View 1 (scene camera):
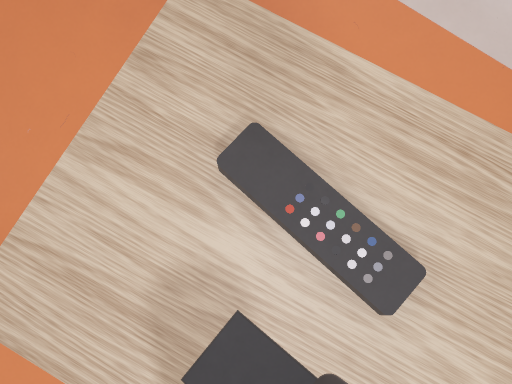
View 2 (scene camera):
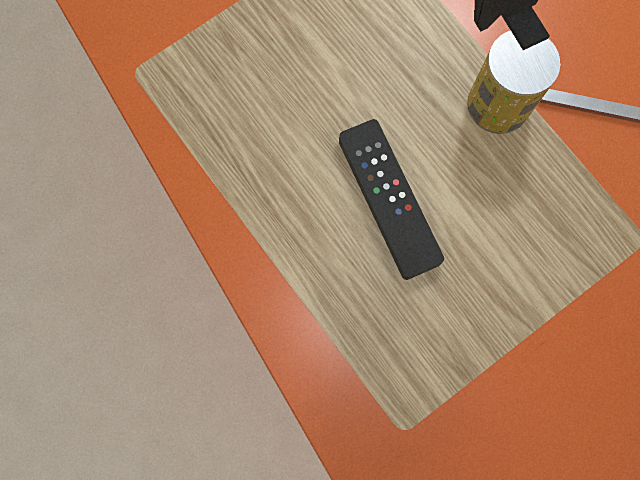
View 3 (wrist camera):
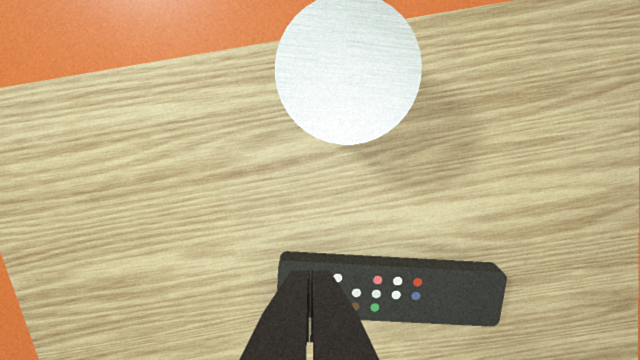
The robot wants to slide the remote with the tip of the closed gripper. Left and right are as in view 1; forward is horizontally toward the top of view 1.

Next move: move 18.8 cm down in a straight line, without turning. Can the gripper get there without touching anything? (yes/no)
yes
